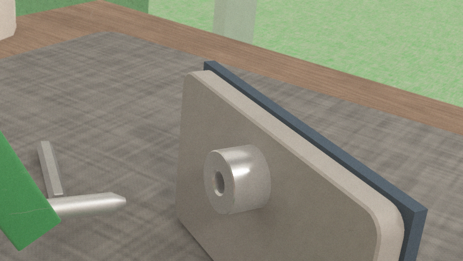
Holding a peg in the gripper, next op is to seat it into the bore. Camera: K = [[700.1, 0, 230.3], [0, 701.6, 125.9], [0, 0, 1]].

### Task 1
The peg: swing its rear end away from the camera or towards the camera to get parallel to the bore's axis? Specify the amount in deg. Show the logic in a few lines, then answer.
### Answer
Leading end at (125, 201)
20 mm back along its center line: (62, 208)
If it were straight, that would be at (64, 212)
The difference has a component of 2.3 px away from the camera
At about 0.81 px/mm, that's 2.3 / 0.81 = 2.8 mm
Its rear end leans asin(2.8 / 20) = 8° that way, so its leading end points towards the camera
So: Towards, 8°
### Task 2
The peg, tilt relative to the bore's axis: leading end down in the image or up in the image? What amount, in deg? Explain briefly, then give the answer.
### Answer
Leading end at (125, 201)
20 mm back along its center line: (62, 208)
If it were straight, that would be at (64, 212)
The difference has a component of 4.6 px up in the image
At about 3.22 px/mm, that's 4.6 / 3.22 = 1.4 mm
Its rear end leans asin(1.4 / 20) = 4° that way, so its leading end points down in the image
So: Down, 4°
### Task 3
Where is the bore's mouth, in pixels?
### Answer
(218, 182)
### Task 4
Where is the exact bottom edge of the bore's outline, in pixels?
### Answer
(220, 194)
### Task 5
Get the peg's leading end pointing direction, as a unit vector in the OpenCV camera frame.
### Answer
[0.94, -0.07, 0.34]
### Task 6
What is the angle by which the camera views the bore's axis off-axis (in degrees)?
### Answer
63°
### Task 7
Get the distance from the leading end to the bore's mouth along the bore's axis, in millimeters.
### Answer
34.9 mm
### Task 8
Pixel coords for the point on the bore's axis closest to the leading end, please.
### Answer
(123, 200)
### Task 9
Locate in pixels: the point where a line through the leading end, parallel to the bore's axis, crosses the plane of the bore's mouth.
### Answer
(219, 184)
